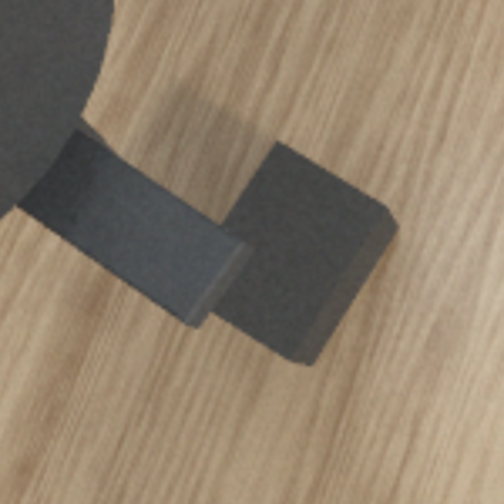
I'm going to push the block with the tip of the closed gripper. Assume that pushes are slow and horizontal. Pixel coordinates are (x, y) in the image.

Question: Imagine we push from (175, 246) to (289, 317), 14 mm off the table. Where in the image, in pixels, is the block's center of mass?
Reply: (295, 257)

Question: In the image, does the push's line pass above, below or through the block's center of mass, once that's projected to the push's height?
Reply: Below it

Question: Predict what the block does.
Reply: It slides, and turns counterclockwise by about 45° (seen from above).
